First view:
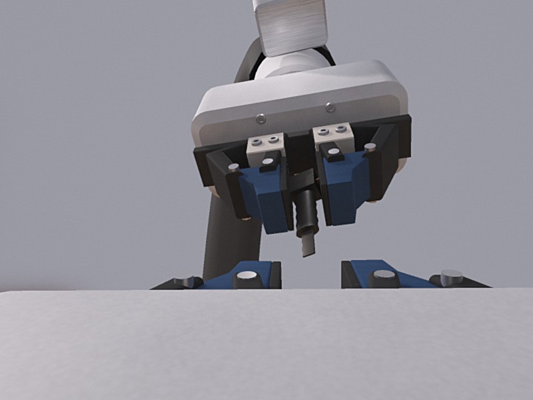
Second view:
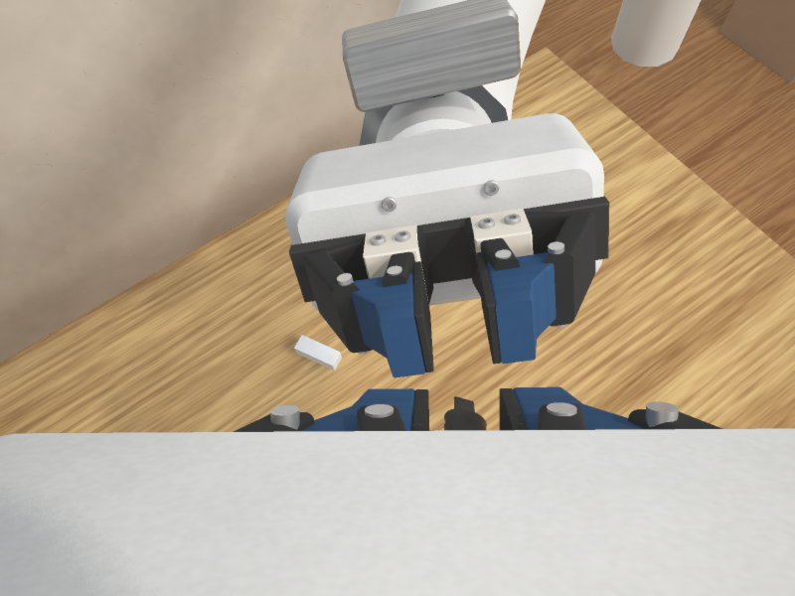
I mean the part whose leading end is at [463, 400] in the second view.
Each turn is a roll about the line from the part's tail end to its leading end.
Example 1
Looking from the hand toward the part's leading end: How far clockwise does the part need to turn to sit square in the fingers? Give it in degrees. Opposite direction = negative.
-17

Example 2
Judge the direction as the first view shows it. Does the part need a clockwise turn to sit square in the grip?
yes
